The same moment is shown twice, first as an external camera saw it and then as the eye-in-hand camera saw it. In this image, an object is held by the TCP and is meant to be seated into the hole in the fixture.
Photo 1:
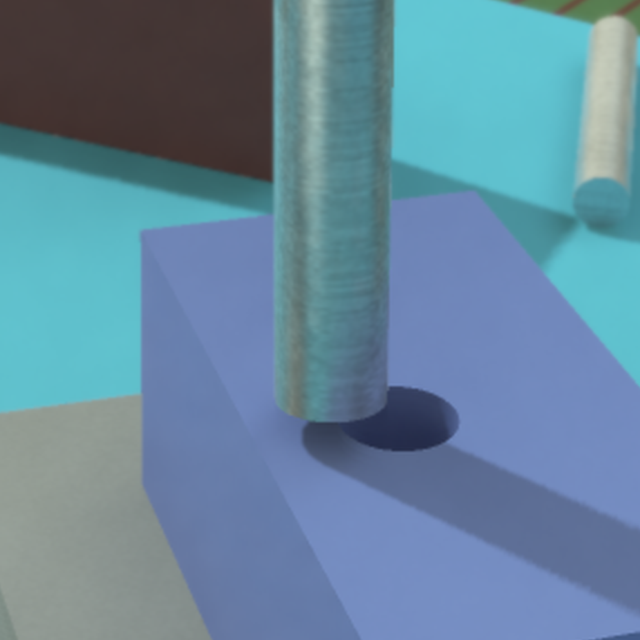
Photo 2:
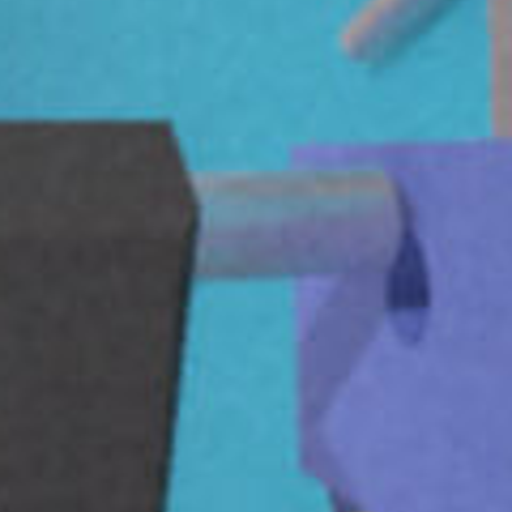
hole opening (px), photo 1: (397, 418)
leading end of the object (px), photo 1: (330, 398)
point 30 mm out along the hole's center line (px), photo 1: (414, 131)
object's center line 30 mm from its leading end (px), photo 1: (333, 92)
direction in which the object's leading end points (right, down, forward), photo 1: [0.01, 0.92, 0.39]
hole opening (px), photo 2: (407, 288)
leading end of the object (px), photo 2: (374, 220)
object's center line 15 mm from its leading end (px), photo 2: (229, 226)
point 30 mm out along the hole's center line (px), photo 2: (104, 297)
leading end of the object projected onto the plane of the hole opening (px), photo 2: (406, 219)
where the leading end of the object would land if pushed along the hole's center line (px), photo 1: (329, 426)

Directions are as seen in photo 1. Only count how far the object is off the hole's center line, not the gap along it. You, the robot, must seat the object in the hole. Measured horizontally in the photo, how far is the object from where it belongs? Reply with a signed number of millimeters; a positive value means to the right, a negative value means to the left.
-6 mm

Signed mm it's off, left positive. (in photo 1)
6 mm

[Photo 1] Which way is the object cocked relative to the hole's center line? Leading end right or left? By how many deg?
right, 2°

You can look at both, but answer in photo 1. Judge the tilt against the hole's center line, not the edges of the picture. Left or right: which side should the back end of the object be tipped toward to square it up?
Right

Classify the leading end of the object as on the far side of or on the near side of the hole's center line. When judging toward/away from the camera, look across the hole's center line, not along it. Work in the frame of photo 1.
near side

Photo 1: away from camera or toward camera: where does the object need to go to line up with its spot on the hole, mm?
away from camera, 2 mm

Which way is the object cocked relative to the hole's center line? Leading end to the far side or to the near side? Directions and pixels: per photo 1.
near side

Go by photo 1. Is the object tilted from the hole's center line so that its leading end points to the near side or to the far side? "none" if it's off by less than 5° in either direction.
near side

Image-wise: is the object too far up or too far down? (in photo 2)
Too far up

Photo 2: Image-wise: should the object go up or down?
Down
